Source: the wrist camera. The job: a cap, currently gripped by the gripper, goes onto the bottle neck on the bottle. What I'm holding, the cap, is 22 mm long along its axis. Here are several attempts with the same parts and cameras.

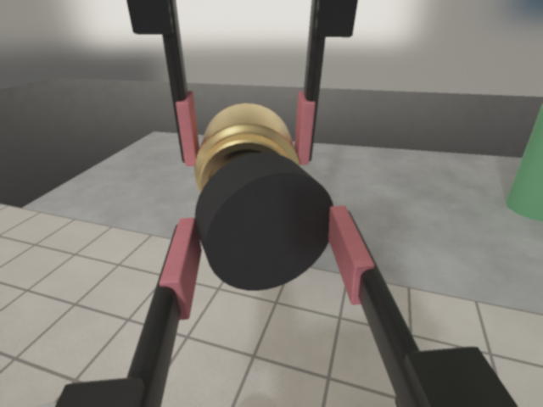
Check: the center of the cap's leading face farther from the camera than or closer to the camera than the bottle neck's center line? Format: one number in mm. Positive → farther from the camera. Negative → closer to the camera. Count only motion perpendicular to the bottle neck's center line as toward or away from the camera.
+0.2

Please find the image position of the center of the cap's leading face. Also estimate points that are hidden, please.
(256, 210)

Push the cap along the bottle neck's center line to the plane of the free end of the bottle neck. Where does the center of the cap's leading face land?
(255, 186)

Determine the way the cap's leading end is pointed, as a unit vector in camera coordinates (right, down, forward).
[-0.37, -0.46, 0.80]

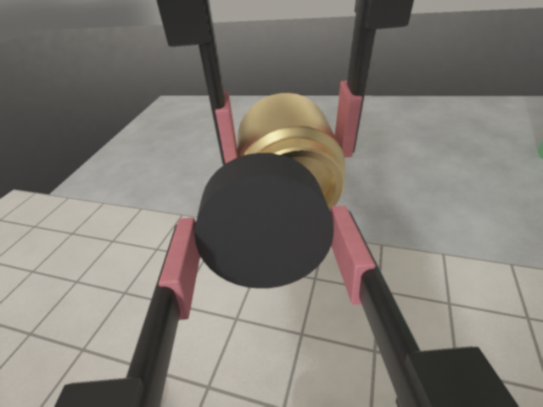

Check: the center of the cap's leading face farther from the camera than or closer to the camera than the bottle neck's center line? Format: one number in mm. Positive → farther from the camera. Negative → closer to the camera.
-6.3

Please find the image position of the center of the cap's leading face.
(262, 209)

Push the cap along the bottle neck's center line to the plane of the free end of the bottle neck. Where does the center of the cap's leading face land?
(260, 187)

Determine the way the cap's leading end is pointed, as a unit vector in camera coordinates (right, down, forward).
[-0.06, -0.51, 0.86]

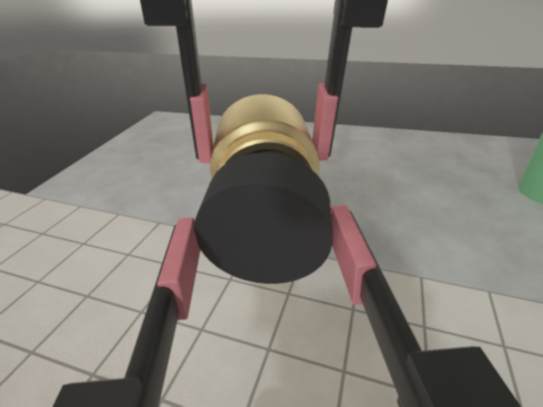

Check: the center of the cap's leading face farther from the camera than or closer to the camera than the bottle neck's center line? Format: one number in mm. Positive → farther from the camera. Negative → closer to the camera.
0.0

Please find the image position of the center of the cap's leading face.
(268, 206)

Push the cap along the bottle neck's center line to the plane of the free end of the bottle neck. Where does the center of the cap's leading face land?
(266, 187)

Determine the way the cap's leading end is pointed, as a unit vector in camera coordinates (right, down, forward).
[0.10, -0.63, 0.77]

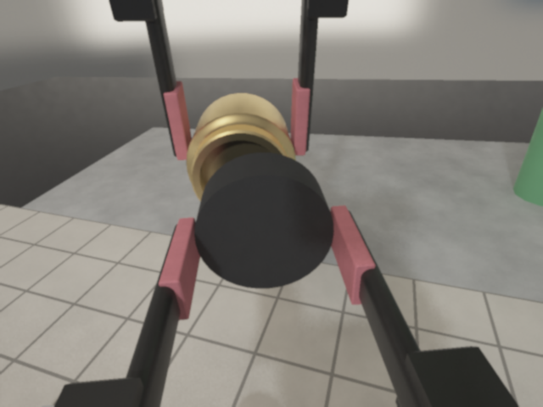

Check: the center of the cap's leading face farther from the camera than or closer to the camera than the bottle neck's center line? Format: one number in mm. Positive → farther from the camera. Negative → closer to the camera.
+5.9

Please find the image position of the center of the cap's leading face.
(262, 209)

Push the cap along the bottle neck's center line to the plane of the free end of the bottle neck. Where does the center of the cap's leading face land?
(261, 189)

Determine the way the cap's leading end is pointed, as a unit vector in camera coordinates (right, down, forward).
[-0.06, -0.51, 0.86]

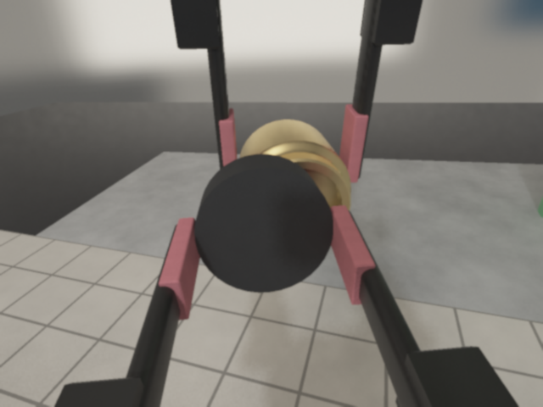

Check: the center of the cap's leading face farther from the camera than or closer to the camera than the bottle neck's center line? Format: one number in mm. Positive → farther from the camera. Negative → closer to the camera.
-3.7

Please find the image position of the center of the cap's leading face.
(261, 213)

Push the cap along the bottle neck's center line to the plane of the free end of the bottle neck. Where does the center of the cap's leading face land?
(261, 210)

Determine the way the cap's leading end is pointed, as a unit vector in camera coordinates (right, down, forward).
[-0.09, -0.37, 0.92]

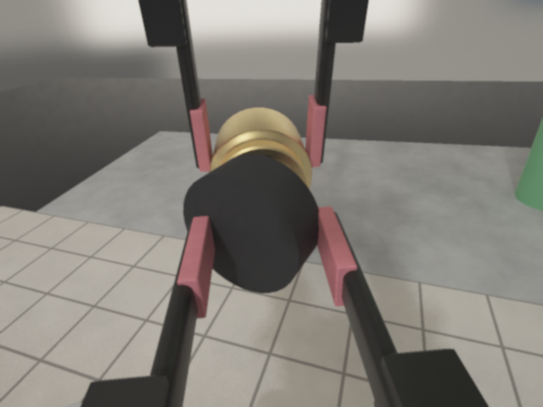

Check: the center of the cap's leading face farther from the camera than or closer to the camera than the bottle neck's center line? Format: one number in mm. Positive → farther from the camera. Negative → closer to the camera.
-4.2

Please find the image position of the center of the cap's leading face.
(264, 212)

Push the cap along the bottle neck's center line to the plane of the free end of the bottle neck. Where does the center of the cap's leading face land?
(261, 184)

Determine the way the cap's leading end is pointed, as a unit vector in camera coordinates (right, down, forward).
[0.49, -0.46, 0.74]

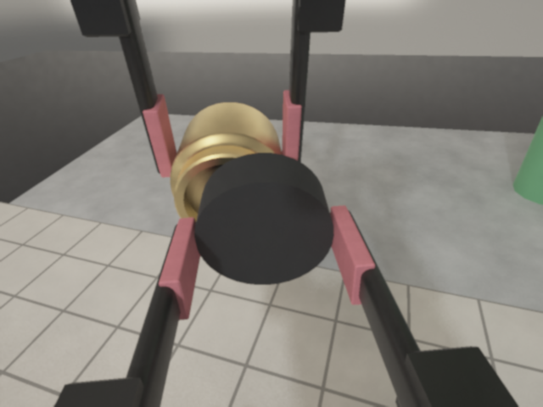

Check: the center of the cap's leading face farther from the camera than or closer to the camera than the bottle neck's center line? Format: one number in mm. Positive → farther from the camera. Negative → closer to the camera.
-1.6

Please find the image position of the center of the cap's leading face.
(263, 206)

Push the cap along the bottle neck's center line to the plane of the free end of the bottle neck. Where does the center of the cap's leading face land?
(263, 200)

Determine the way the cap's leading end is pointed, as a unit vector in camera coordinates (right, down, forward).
[-0.04, -0.60, 0.80]

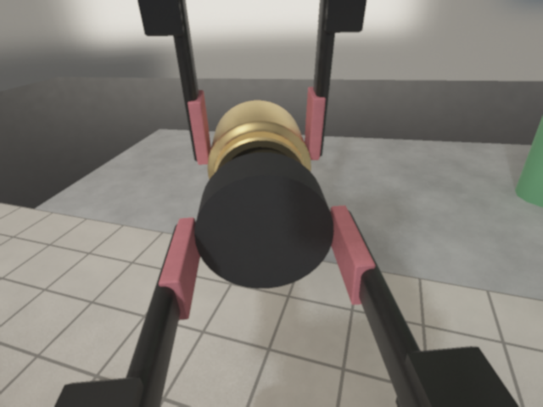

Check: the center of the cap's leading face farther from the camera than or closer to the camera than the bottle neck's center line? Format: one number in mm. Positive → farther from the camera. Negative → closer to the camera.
0.0

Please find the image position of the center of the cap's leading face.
(262, 209)

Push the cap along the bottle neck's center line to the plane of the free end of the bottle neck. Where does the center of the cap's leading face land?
(260, 183)

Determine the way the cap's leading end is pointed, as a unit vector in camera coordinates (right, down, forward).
[-0.06, -0.51, 0.86]
